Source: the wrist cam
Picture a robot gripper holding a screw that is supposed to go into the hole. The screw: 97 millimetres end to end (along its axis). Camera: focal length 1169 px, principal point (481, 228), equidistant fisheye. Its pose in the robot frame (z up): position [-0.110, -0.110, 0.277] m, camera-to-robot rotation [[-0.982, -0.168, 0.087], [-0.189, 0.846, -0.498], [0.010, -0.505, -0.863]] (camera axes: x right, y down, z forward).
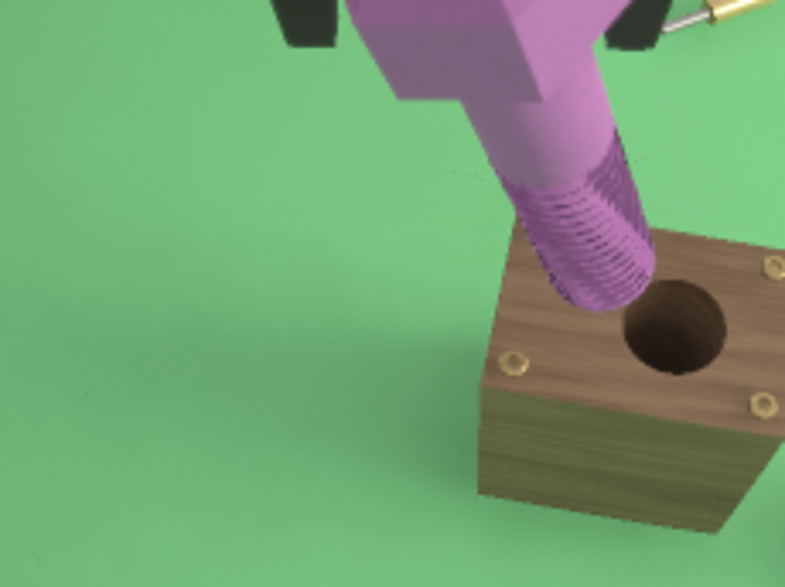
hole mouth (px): (674, 326)
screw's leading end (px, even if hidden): (602, 263)
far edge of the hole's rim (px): (686, 281)
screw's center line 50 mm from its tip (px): (544, 119)
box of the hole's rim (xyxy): [622, 279, 726, 374]
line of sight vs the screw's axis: 26 deg
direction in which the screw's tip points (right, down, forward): [0.26, 0.44, 0.86]
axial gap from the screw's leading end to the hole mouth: 22.8 mm
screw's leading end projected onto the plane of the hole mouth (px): (590, 318)
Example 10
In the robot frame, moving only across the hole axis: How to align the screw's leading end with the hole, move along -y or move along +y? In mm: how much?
-y, 1.6 mm
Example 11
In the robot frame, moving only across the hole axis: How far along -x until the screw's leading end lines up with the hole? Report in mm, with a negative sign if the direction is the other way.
+16.7
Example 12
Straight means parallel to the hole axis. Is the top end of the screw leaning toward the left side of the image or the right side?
Left side
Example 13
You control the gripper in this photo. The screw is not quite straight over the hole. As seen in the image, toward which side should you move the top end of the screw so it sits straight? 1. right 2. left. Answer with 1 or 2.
1
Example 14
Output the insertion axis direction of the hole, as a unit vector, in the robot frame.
[0.00, 0.00, -1.00]
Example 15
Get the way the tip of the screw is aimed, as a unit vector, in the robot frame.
[-0.25, -0.10, -0.96]
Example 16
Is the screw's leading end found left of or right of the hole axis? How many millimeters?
left, 16.4 mm
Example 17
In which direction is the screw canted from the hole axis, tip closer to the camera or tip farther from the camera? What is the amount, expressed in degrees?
farther, 8 deg
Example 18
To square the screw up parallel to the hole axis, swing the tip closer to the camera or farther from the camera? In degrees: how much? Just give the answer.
closer, 8 deg
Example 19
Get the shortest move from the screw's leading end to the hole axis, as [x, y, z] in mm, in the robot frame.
[-16.7, -1.6, 0.0]
